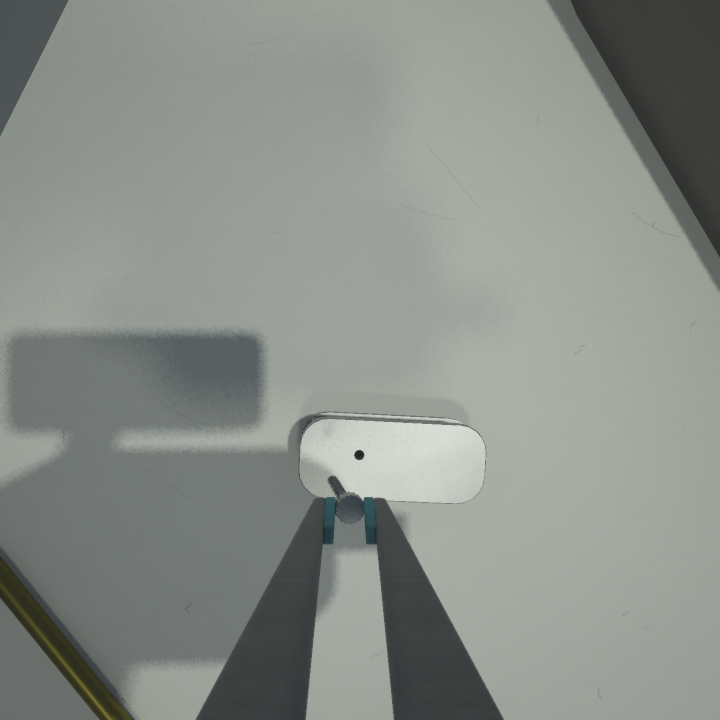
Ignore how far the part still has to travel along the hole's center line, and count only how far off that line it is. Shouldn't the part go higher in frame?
Yes
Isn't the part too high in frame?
No
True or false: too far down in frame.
True
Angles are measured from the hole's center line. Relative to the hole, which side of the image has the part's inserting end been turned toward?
Left
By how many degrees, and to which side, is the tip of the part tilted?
9° to the left
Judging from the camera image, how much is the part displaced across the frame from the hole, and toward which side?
9.5 mm toward the left
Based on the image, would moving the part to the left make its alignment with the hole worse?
Yes
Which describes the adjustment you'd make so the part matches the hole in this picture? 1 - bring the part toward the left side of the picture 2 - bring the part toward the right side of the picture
2
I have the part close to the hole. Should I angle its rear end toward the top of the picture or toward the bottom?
Top
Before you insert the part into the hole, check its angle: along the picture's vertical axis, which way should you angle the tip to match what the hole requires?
Down
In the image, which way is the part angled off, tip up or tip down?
Tip up
